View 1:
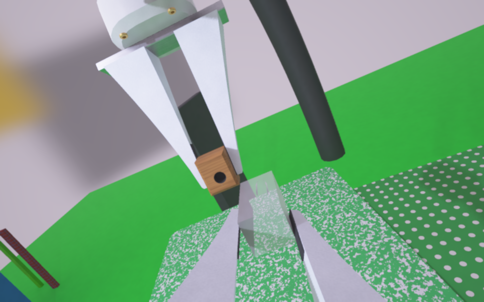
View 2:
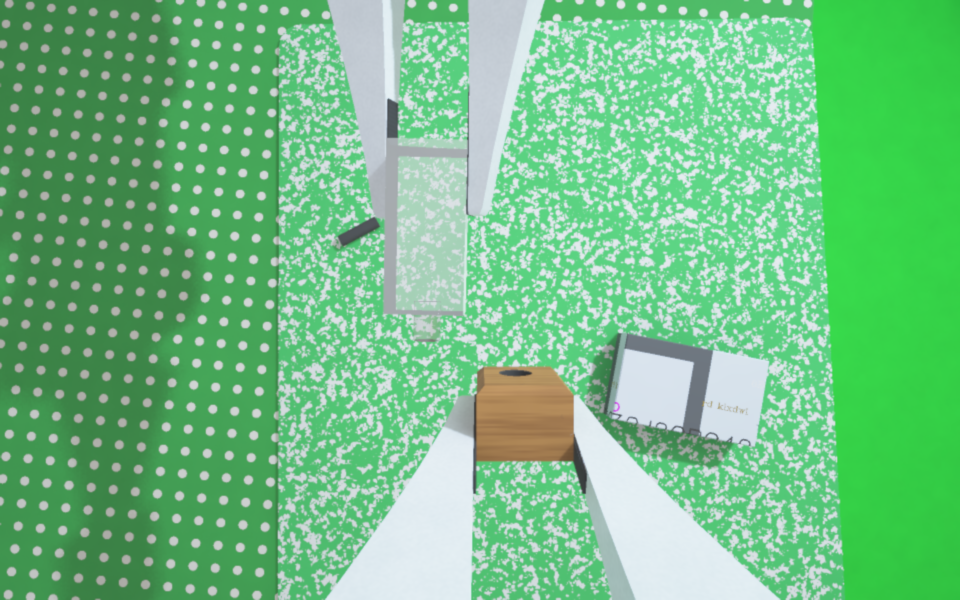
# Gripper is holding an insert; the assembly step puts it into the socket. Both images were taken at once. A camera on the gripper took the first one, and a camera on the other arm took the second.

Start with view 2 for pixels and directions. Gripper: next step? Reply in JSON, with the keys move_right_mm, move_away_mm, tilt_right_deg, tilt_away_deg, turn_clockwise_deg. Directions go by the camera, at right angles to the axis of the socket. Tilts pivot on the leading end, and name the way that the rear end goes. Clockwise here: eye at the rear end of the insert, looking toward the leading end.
{"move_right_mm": 22.7, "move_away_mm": -13.9, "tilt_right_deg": -1, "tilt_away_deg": -1, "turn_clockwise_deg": 0}
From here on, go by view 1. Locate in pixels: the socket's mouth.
[220, 177]
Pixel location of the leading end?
[261, 185]
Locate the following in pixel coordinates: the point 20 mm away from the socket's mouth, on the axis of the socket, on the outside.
[216, 189]
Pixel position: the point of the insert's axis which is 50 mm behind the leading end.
[267, 231]
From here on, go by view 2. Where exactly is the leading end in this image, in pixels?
[426, 340]
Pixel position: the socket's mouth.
[515, 372]
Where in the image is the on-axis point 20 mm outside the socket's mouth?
[515, 290]
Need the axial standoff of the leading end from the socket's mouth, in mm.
6.1 mm
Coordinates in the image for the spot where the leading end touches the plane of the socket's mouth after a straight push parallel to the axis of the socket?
[426, 363]
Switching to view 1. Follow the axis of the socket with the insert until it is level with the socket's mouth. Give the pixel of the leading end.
[260, 181]
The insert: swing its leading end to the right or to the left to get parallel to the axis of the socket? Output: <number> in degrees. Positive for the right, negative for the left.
-1
